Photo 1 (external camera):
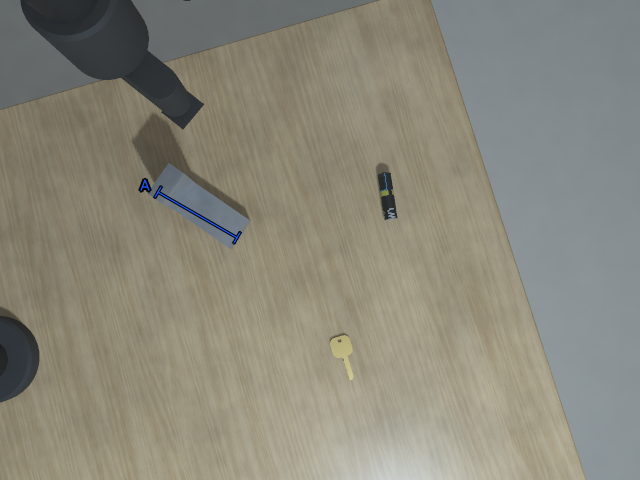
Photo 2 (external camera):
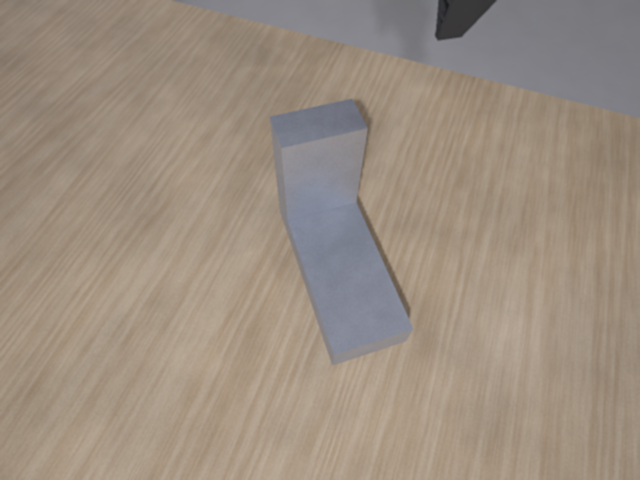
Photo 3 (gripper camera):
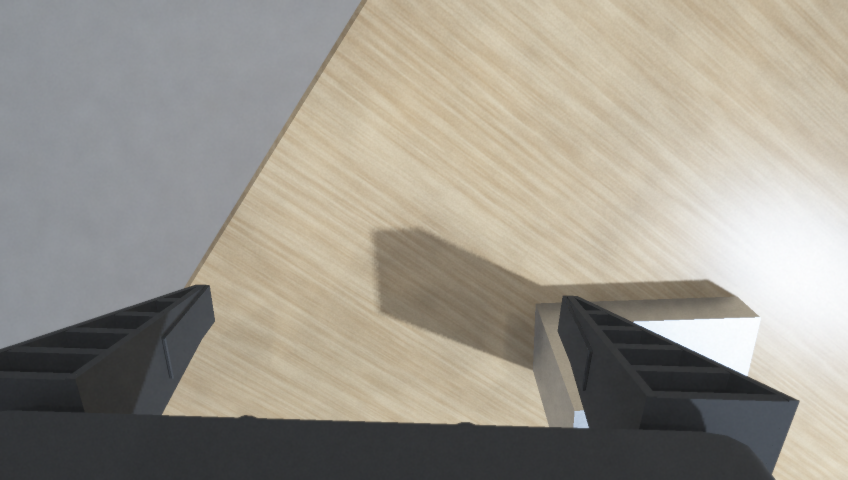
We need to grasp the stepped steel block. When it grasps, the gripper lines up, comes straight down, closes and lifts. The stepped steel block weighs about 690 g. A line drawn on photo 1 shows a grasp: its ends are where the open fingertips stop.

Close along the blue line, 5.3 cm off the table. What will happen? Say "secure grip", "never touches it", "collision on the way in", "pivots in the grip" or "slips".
collision on the way in
